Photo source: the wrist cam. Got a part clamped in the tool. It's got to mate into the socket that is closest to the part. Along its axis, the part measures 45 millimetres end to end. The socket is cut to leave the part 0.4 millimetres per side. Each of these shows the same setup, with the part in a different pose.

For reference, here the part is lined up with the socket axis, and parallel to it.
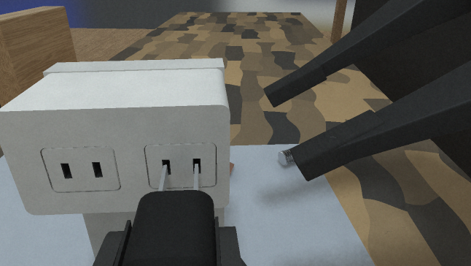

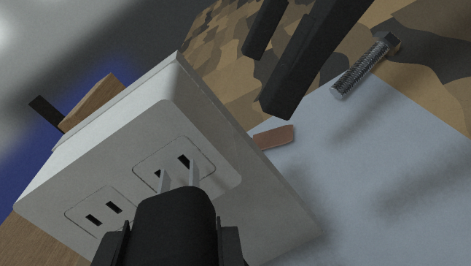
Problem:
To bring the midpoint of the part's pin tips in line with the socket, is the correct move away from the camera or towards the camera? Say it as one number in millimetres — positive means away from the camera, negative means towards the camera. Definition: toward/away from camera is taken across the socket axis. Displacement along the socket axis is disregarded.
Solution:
3

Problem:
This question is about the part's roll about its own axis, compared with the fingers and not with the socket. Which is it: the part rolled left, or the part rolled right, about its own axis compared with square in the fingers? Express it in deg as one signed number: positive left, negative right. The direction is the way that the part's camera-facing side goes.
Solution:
20

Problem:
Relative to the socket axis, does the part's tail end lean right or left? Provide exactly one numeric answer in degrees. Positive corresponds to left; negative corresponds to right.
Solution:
0
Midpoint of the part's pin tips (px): (180, 169)
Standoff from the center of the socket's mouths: 2 mm

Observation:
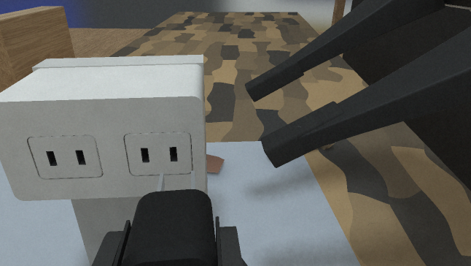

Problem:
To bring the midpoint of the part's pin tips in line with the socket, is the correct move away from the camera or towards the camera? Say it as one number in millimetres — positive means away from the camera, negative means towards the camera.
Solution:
-1

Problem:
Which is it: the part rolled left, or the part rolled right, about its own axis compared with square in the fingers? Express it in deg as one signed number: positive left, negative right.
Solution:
0

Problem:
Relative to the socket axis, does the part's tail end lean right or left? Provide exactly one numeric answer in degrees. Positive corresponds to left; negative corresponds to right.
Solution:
-1
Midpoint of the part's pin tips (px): (177, 177)
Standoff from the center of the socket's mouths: 11 mm

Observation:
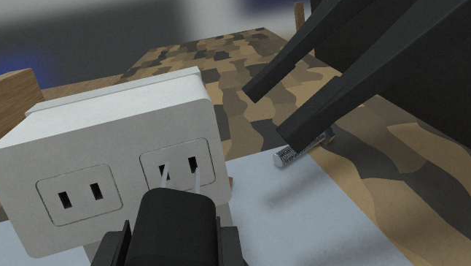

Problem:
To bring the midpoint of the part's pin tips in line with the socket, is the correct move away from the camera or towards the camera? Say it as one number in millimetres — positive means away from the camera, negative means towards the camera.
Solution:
2

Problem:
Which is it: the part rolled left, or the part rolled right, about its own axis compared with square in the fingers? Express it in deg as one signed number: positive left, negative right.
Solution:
-17

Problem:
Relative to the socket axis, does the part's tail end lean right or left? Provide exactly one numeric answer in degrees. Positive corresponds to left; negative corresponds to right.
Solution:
8
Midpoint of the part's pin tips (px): (181, 169)
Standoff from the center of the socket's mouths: 4 mm

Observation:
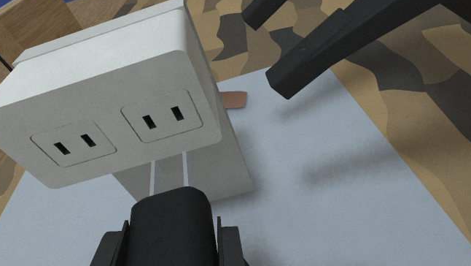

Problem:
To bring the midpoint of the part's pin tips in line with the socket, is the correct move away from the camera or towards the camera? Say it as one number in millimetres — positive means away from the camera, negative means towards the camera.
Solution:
-9

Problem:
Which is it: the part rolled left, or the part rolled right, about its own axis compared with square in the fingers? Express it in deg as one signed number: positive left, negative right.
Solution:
14

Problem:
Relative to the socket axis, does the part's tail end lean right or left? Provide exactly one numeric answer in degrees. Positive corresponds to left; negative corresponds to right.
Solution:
-2
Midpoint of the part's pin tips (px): (171, 159)
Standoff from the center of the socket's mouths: 15 mm

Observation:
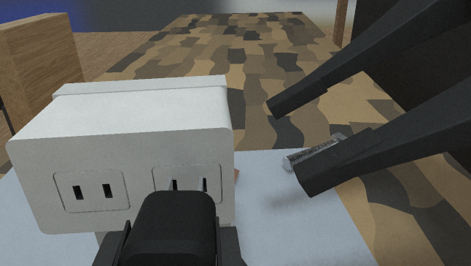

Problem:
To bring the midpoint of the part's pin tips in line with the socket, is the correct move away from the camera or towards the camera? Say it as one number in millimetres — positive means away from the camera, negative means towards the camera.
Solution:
4

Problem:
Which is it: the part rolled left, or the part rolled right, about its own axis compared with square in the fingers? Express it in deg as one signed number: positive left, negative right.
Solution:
0

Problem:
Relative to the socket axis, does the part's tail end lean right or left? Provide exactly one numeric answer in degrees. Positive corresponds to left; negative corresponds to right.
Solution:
4
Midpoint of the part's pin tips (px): (186, 182)
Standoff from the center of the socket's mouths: 2 mm
